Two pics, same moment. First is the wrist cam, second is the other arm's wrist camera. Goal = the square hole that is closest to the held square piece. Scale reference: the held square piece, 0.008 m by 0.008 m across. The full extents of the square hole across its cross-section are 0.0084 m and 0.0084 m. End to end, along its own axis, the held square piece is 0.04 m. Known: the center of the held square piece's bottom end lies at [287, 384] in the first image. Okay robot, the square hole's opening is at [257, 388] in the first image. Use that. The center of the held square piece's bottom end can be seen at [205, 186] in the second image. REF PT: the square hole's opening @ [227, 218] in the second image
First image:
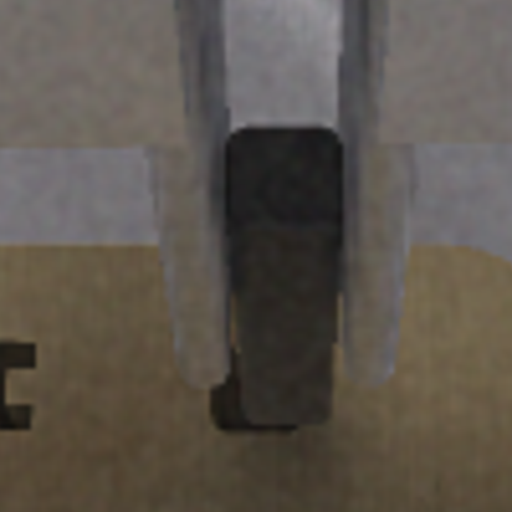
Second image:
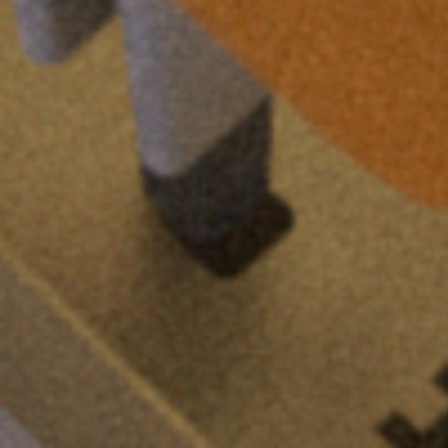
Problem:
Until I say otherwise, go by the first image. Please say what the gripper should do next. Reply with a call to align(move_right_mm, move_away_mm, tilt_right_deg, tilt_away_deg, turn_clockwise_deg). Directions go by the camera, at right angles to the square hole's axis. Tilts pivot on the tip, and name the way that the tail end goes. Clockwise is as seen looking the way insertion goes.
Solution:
align(-2.6, 0.3, 0, 0, 1)
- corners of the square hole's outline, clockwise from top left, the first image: [211, 344], [304, 344], [305, 432], [210, 432]
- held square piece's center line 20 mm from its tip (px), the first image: [285, 293]
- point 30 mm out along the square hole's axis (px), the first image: [249, 243]
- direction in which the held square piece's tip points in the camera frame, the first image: [-0.05, 0.50, 0.86]
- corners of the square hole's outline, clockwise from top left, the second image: [150, 215], [229, 149], [305, 220], [225, 287]
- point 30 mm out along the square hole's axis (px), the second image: [229, 20]
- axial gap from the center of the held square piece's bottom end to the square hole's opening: 1 mm
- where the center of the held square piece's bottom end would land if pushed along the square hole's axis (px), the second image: [205, 194]
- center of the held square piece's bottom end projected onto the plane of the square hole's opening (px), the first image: [287, 389]
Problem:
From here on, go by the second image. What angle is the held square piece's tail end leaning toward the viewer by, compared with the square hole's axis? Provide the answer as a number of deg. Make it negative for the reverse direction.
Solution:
0
